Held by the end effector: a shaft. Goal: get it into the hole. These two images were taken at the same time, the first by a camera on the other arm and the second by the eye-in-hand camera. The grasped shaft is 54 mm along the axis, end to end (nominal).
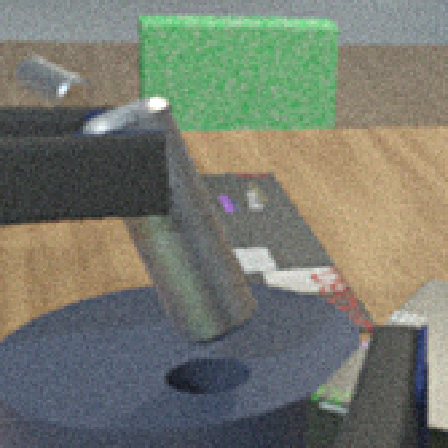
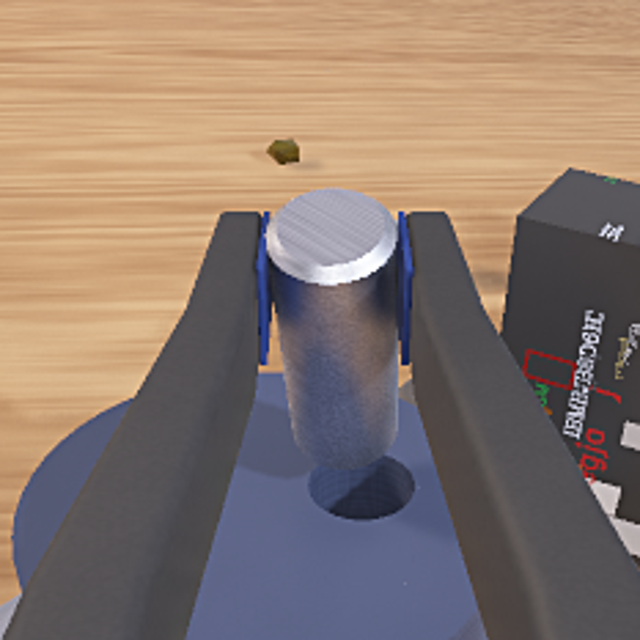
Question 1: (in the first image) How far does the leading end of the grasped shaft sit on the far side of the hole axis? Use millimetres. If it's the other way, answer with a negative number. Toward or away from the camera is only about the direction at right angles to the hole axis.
2.8
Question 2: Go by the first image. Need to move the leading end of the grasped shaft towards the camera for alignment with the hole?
yes
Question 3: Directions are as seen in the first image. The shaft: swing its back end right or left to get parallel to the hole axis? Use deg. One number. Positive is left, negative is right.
-18.8
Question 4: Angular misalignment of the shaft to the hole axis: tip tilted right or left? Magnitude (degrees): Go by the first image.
right, 18.8 degrees
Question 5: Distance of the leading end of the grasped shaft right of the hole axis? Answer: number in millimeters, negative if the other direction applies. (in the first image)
3.6
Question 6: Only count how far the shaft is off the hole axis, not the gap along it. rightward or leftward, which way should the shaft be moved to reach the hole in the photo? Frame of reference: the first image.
leftward
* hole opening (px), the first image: (208,375)
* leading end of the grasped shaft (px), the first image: (220,328)
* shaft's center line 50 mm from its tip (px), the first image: (128,126)
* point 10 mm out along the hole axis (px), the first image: (205,335)
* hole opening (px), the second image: (361,484)
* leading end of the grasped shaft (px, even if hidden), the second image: (345,430)
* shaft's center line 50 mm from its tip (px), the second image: (331,242)
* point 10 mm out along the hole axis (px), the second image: (362,442)
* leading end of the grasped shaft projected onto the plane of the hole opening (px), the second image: (345,472)
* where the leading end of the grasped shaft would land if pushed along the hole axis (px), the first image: (223,368)
